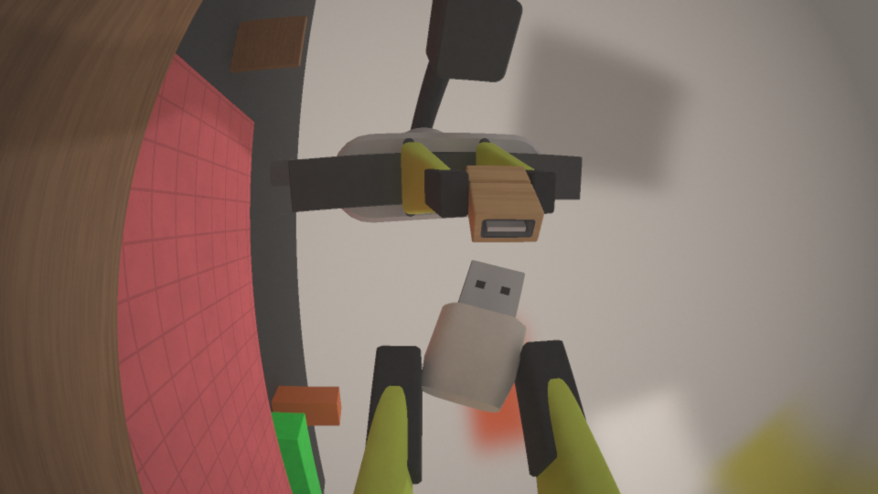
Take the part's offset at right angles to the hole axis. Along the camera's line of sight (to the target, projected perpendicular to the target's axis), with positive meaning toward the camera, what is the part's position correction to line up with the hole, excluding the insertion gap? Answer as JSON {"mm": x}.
{"mm": 1}

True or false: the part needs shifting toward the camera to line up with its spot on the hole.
True

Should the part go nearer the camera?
Yes

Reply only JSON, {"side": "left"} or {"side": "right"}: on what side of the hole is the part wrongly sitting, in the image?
{"side": "left"}

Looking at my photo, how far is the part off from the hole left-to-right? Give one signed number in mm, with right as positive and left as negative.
-5 mm

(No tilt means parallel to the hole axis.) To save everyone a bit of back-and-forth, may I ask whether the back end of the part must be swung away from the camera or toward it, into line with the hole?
Toward

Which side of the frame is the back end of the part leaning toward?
Left

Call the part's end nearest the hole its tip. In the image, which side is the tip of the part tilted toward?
Right

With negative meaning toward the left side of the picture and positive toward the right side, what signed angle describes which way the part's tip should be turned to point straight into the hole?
-21°
